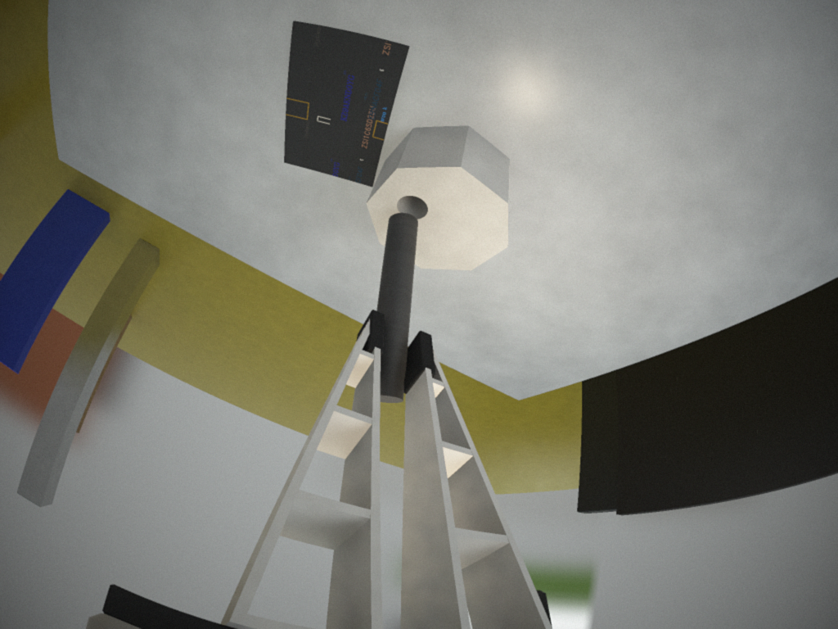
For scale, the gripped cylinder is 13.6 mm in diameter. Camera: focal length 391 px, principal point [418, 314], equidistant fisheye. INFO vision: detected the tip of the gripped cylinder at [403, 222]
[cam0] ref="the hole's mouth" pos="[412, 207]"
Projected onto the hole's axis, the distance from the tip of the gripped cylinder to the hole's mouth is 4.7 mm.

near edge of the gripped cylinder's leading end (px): [406, 213]
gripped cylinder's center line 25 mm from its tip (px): [398, 268]
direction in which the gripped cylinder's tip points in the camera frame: [0.07, -0.91, 0.40]
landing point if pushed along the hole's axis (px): [405, 215]
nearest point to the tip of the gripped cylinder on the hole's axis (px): [410, 214]
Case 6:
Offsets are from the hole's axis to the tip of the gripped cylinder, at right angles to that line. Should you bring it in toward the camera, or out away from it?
In toward the camera
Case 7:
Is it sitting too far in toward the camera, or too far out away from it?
Too far out away from it
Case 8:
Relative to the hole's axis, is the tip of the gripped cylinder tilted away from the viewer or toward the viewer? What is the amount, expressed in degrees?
7 deg toward
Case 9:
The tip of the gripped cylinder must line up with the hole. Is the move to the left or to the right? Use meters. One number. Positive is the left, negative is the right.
-0.002
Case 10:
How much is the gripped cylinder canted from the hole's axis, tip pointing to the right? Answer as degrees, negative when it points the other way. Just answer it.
-9
